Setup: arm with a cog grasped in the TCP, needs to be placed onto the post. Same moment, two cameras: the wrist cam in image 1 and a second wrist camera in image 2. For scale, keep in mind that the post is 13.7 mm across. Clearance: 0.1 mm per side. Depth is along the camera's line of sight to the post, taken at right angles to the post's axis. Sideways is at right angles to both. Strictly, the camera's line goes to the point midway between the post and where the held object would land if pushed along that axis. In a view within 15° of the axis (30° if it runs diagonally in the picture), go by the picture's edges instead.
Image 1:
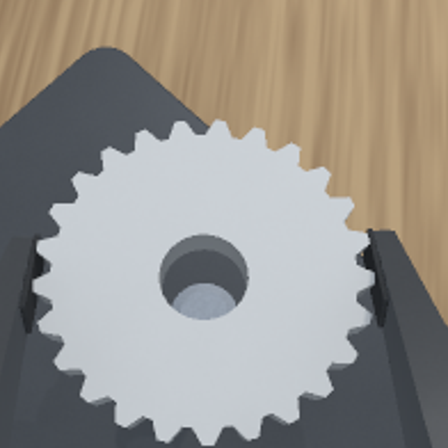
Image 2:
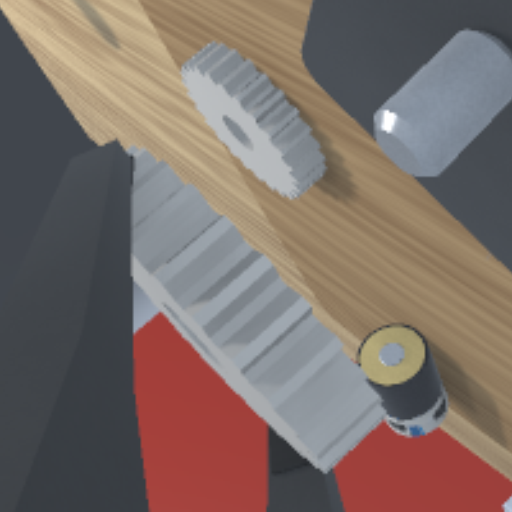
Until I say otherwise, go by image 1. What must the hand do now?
It's lined up and straight, so slide it straight on.
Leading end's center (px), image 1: (203, 288)
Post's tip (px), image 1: (204, 313)
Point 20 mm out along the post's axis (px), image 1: (203, 298)
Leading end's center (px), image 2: (252, 287)
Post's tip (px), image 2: (397, 152)
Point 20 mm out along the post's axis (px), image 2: (303, 242)
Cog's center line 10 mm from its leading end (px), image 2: (200, 332)
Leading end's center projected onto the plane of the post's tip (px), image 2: (397, 152)
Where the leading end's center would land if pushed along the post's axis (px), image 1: (204, 313)
